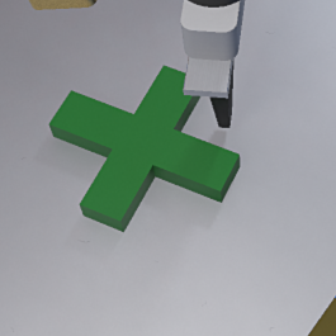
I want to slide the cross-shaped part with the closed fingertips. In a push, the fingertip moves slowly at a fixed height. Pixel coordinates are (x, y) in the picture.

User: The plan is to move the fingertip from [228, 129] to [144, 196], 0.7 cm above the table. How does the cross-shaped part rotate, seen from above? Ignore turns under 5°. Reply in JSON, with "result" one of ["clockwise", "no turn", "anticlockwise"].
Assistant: {"result": "clockwise"}
